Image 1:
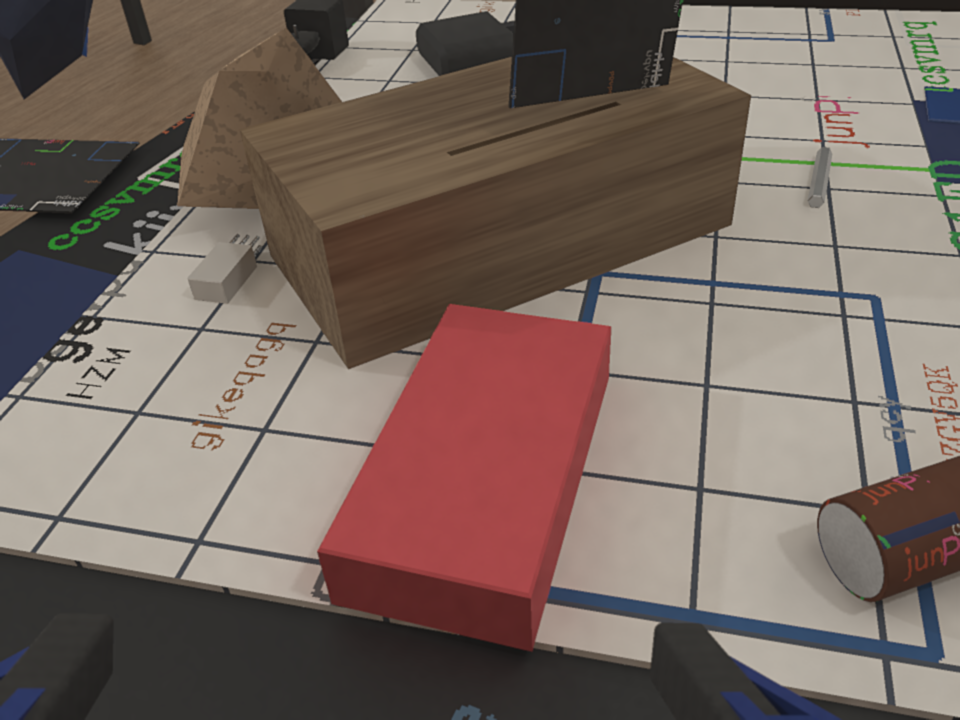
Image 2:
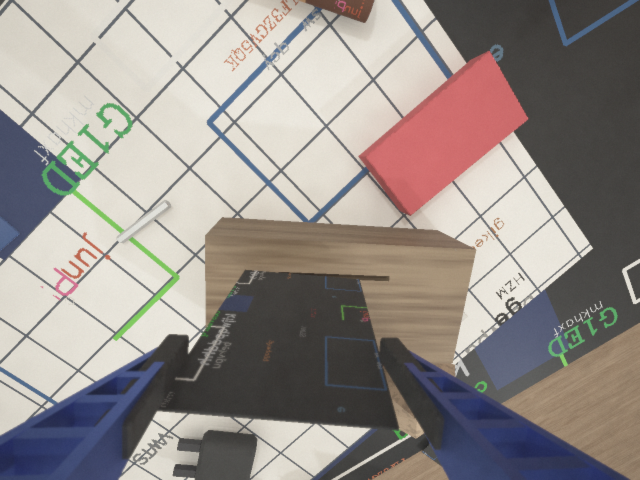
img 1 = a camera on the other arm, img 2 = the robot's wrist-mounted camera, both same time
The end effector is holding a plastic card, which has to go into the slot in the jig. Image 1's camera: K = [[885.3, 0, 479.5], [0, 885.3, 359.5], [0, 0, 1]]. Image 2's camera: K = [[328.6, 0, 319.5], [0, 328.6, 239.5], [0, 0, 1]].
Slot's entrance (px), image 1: [536, 127]
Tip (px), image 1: [591, 96]
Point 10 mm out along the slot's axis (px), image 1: [536, 93]
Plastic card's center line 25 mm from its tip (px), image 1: [603, 3]
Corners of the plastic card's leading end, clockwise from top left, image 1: [512, 107], [662, 84], [664, 85], [514, 108]
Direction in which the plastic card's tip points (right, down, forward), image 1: [-0.05, 0.81, 0.58]
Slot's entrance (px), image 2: [335, 276]
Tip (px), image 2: [302, 275]
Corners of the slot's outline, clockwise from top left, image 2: [278, 271], [389, 276], [389, 281], [278, 277]
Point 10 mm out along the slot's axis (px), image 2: [338, 284]
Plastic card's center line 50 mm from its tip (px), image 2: [292, 331]
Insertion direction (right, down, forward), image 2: [-0.11, -0.26, 0.96]
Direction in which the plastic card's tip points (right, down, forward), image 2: [0.02, -0.26, 0.96]
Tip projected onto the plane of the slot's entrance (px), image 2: [301, 271]
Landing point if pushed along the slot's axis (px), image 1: [591, 115]

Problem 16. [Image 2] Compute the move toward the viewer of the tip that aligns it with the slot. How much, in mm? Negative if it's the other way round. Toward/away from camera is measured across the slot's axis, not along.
-8

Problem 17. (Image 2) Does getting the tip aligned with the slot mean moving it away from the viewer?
Yes

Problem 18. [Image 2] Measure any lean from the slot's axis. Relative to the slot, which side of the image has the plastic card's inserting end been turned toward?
Right
